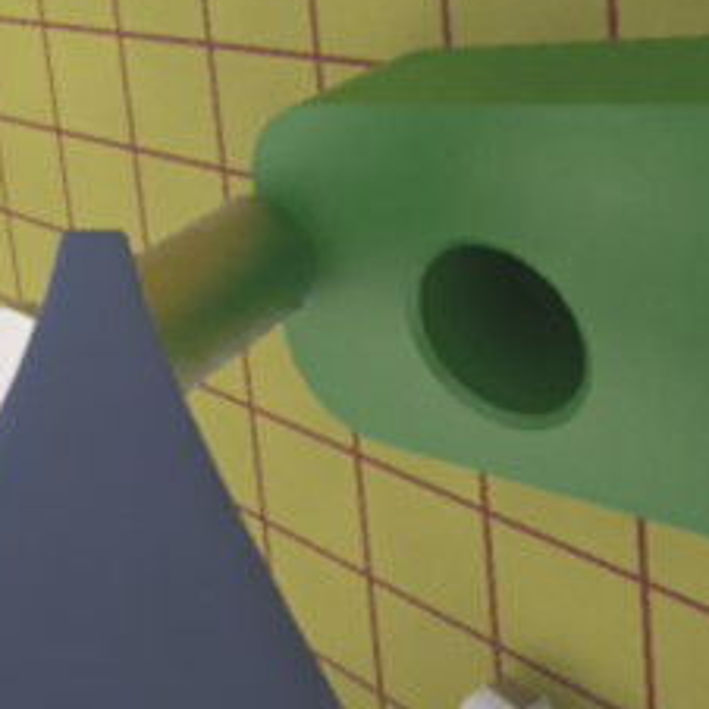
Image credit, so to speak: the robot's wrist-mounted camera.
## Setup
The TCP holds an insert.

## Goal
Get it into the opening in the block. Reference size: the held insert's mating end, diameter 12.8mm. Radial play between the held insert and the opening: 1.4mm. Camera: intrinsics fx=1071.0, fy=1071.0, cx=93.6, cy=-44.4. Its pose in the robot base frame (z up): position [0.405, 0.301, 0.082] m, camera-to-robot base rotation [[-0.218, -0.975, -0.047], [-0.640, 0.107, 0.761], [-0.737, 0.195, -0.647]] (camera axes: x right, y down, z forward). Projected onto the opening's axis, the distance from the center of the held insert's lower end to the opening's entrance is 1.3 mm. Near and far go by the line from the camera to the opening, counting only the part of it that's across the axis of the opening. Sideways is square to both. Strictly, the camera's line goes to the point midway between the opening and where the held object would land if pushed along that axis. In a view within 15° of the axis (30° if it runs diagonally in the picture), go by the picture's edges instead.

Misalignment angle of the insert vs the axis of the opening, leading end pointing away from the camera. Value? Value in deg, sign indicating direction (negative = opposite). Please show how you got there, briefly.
If it were straight, the insert would be seen about 47° from end-on
It's seen about 46° from end-on
Its back end leans 47 - 46 = 1° towards the camera, so its leading end points away from the camera
Final answer: +1

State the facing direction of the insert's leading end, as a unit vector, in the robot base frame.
[0.02, 0.04, -1.00]

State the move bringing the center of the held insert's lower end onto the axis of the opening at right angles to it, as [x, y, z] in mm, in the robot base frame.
[-5.4, -23.4, 0.0]

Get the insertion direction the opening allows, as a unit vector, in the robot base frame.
[0.00, 0.00, -1.00]

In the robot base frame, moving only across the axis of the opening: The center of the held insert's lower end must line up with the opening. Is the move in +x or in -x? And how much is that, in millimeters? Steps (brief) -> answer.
Move down in the image ≈ 17.2 mm, along [-0.84, -0.54, 0.00]
Move away from the camera ≈ -16.8 mm, along [-0.54, 0.84, 0.00]
x: 17.2 × -0.84 + -16.8 × -0.54 = -5.4 mm
Final answer: 5.4 mm -x

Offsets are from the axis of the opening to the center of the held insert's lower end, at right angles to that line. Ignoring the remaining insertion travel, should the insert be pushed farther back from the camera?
No.

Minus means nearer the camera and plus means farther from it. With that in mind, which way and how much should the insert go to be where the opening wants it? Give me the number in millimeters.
-16.8 mm
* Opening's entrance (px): (491, 334)
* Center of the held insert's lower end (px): (265, 252)
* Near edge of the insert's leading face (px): (299, 224)
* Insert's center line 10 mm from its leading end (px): (203, 294)
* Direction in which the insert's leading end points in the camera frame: [0.71, -0.21, 0.67]
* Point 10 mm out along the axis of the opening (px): (430, 386)
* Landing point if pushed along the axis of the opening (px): (273, 248)
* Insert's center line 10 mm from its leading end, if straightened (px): (200, 291)
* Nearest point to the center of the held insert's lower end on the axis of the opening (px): (484, 340)
